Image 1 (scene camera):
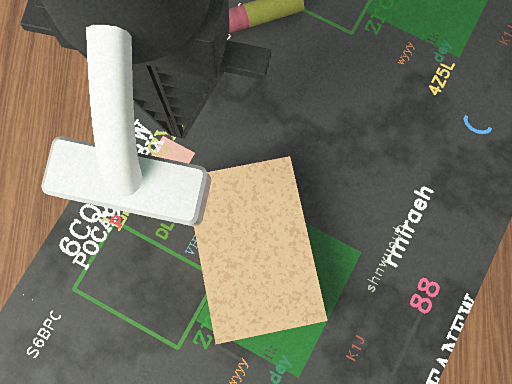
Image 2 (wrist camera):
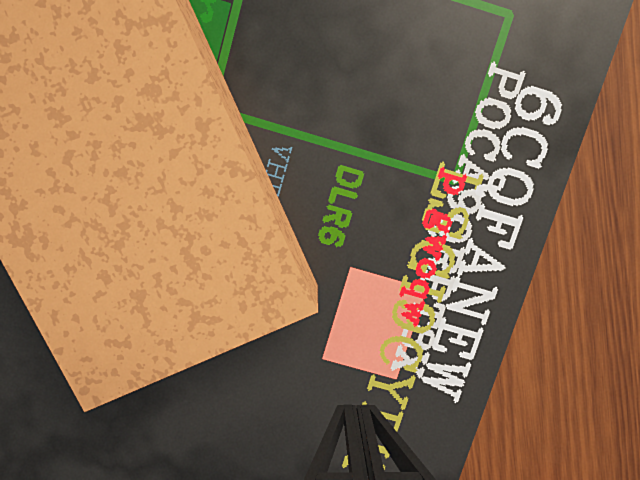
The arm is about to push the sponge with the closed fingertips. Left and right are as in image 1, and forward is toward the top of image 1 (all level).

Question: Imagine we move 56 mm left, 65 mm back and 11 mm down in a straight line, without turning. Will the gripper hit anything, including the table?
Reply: No.
